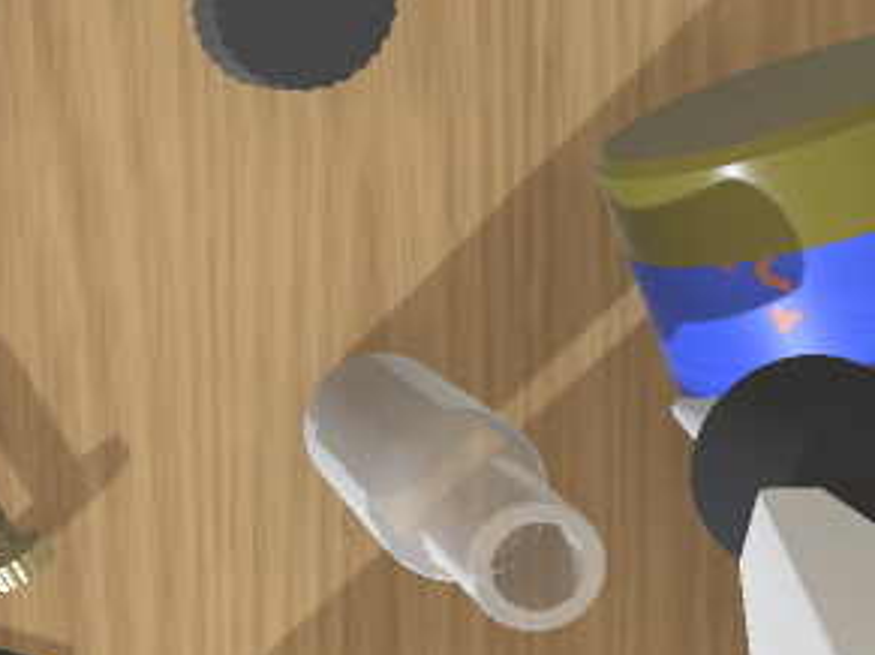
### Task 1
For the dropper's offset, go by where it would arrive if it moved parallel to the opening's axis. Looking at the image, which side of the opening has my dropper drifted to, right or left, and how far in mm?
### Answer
Left, 1.7 mm
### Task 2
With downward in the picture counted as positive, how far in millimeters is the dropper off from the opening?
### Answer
-27.6 mm
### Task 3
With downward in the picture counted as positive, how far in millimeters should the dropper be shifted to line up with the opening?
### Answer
+27.6 mm
